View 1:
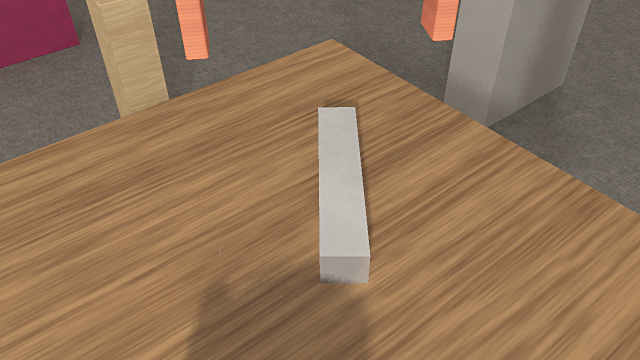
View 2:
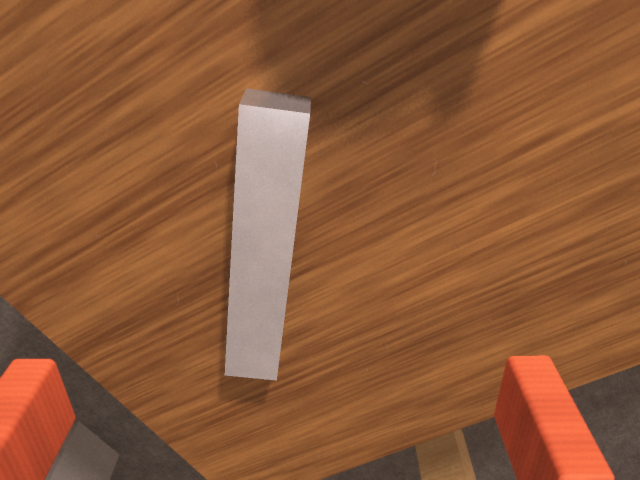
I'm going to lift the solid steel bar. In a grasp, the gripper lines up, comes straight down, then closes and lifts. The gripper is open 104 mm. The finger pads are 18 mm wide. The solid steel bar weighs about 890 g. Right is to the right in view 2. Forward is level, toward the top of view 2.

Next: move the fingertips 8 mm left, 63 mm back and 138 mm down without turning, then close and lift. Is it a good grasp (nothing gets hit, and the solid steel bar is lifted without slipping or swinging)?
Yes

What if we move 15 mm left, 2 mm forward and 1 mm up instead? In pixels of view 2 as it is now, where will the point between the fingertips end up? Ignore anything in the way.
(218, 384)

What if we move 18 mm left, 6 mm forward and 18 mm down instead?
(218, 320)
